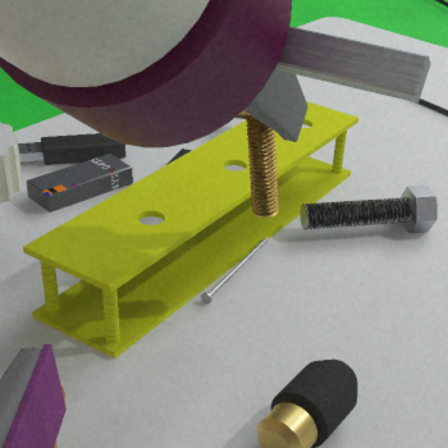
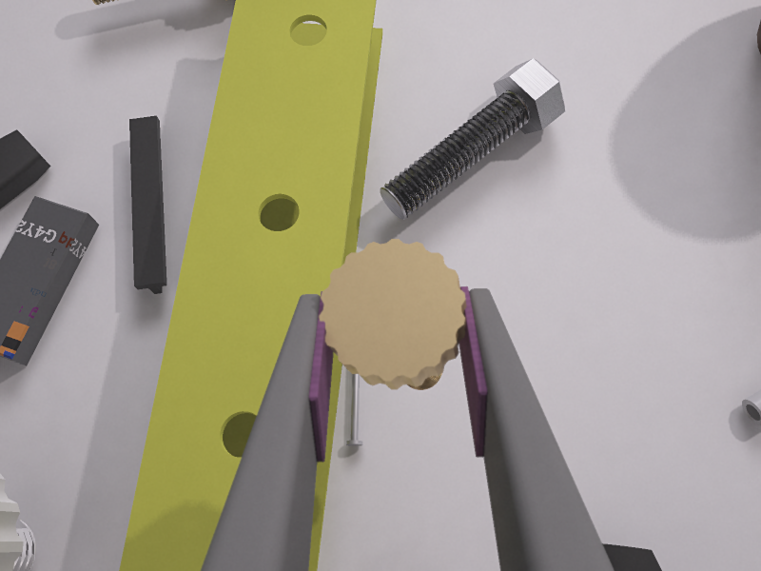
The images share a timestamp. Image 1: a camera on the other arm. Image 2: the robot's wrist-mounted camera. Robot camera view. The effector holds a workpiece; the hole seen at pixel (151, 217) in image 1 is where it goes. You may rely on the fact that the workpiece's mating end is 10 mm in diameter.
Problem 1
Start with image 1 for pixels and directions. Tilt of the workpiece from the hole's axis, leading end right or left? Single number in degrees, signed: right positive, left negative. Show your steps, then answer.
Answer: Leading end at (265, 212)
30 mm back along its center line: (261, 134)
If it were straight, that would be at (271, 135)
The difference has a component of 9.9 px left
At about 2.89 px/mm, that's 9.9 / 2.89 = 3.4 mm
Its tail end leans asin(3.4 / 30) = 7° that way, so its leading end points right
Final answer: 7
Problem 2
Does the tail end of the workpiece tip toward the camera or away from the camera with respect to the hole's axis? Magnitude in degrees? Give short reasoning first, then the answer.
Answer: Leading end at (265, 212)
30 mm back along its center line: (261, 134)
If it were straight, that would be at (271, 135)
The difference has a component of 1.8 px away from the camera
At about 1.24 px/mm, that's 1.8 / 1.24 = 1.5 mm
Its tail end leans asin(1.5 / 30) = 3° that way, so its leading end points toward the camera
Final answer: Away, 3°
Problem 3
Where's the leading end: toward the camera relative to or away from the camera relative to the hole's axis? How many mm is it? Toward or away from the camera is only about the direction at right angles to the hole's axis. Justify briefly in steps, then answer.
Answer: Image 1: leading end at (265, 212), hole at (151, 217)
Image 2: leading end at (421, 369), hole at (242, 434)
Let g be the gap along the axis, d the offset away from image 1's camera, and s the offset to the right in image 1
s ≈ 42.6 mm
In image 1 it looks 1.9 mm out along the axis: 0.86 g + 0.5 d - 0.04 s = 1.9
In image 2 it looks -25.1 mm out along the axis: 0.25 g + 0.85 d - 0.47 s = -25.1
Solving: g = 9.2 mm, d = -8.7 mm
Final answer: Toward, 8.7 mm
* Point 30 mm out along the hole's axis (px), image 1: (149, 144)
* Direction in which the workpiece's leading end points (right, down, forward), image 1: [0.05, 0.81, 0.58]
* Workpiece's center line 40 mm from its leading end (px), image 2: (398, 321)
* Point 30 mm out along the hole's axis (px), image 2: (210, 413)
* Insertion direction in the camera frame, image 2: [0.03, 0.33, 0.94]
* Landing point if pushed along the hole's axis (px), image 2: (420, 377)
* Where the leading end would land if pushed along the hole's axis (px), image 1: (263, 233)
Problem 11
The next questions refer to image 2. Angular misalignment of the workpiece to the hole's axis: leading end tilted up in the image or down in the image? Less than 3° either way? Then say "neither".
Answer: neither
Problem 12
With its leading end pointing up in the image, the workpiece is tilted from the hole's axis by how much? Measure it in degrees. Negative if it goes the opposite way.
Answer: 1
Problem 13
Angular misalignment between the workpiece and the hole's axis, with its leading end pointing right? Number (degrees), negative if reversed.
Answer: 7
